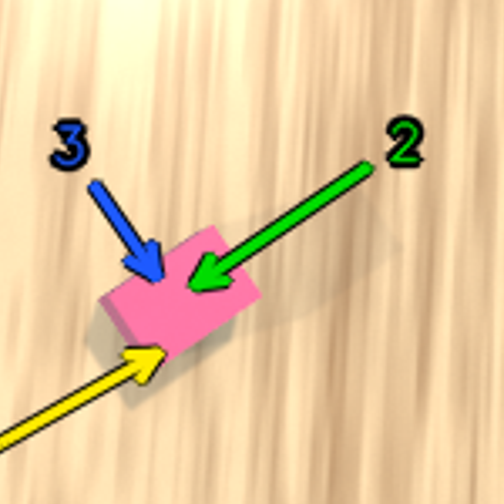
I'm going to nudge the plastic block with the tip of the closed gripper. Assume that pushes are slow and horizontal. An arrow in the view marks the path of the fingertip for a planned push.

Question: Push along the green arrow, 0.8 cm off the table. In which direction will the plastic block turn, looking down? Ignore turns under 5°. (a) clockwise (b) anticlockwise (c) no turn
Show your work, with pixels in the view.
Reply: The push goes from [366, 168] to [196, 284].
In the view, it goes mostly left.
The center of mass is at [177, 297].
The push's line passes through the center of mass.
Pushing left, through the center of mass, slides it with almost no turn.
Answer: c
